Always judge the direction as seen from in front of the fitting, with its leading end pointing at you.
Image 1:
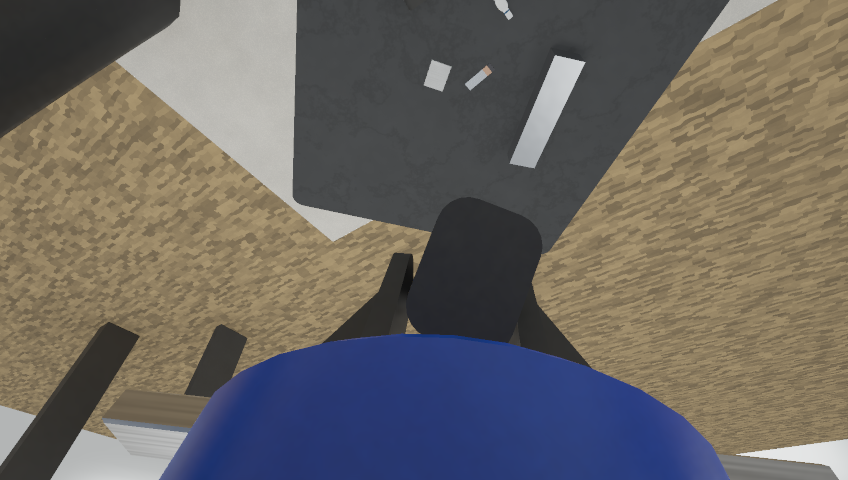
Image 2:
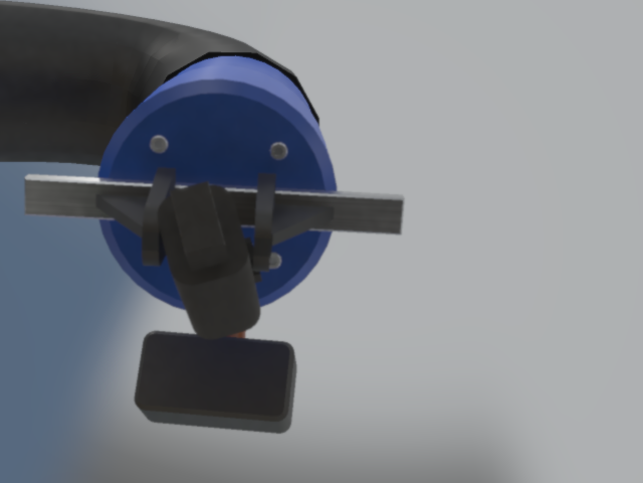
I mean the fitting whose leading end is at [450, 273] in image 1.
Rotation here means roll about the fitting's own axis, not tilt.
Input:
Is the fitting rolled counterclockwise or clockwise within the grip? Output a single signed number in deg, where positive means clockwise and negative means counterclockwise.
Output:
-17

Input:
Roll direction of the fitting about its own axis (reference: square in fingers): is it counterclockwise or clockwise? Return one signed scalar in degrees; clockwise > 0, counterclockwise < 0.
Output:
-17
